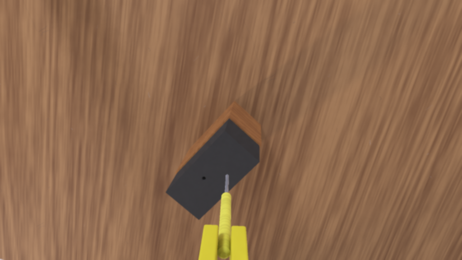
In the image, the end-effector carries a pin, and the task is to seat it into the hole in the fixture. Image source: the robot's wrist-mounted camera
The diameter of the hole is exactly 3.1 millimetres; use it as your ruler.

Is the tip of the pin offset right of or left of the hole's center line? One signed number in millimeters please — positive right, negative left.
17.4
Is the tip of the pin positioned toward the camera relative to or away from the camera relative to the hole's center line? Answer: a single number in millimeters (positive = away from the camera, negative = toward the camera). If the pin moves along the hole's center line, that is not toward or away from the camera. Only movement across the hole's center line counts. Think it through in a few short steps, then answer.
Leading end at [227, 174], hole at [203, 178]
Gap along the axis ≈ 24.7 mm
Pushed straight in, it lands at [230, 161]
Its miss has a component of 23.4 px toward the camera
Scale that way ≈ 1.06 px/mm
Offset = 23.4 / 1.06 = 22.1 mm
So: -22.1
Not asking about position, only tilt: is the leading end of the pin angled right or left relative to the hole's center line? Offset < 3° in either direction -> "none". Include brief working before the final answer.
Leading end at [227, 174]
50 mm back along its center line: [225, 205]
If it were straight, that would be at [219, 208]
The difference has a component of 4.9 px right
At about 1.6 px/mm, that's 4.9 / 1.6 = 3.1 mm
Its back end leans asin(3.1 / 50) = 4° that way, so its leading end points left
So: Left
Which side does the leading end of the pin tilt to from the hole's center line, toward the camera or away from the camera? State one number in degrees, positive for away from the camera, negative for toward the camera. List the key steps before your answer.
Leading end at [227, 174]
50 mm back along its center line: [225, 205]
If it were straight, that would be at [219, 208]
The difference has a component of 4.5 px toward the camera
At about 1.41 px/mm, that's 4.5 / 1.41 = 3.2 mm
Its back end leans asin(3.2 / 50) = 4° that way, so its leading end points away from the camera
So: 4
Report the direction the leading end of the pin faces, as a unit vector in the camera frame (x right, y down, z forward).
[0.01, -0.25, 0.97]
